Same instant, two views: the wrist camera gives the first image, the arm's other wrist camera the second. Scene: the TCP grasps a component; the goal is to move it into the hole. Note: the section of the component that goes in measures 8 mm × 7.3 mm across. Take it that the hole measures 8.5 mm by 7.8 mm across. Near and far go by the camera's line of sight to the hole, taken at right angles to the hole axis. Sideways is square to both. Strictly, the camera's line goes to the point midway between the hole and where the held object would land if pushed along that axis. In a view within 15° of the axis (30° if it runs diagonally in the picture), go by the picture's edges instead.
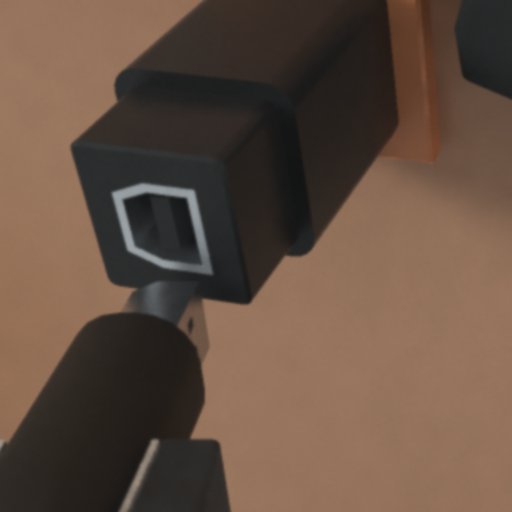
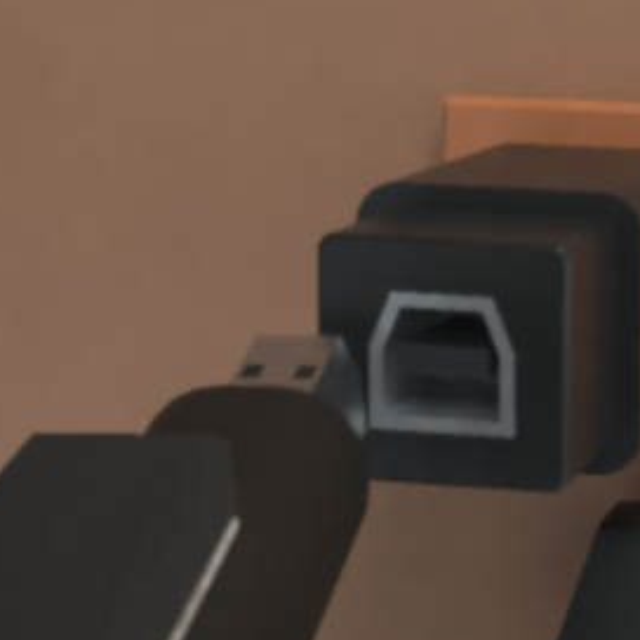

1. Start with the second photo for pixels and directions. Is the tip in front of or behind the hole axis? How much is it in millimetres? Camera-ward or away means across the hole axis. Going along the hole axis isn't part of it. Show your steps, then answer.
The second photo: tip at [304, 381], hole at [441, 364]
The first photo: tip at [171, 313], hole at [161, 227]
Let g be the gap along the axis, d the offset away from the second photo's camera, and s the offset downward in the second photo
s ≈ -3.7 mm
In the second photo it looks 8.4 mm out along the axis: 0.38 g + 0.93 d + 0.03 s = 8.4
In the first photo it looks 6.4 mm out along the axis: 0.71 g + 0.18 d - 0.68 s = 6.4
Solving: g = 3.5 mm, d = 7.7 mm
=> 7.7 mm behind
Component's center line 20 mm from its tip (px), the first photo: [118, 416]
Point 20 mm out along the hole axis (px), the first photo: [59, 341]
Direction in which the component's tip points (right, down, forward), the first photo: [0.00, -0.52, 0.85]
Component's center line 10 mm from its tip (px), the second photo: [267, 453]
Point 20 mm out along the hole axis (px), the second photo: [333, 430]
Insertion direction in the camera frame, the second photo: [0.15, -0.14, 0.98]
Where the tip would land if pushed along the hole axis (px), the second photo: [323, 371]
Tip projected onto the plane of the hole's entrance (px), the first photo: [186, 294]
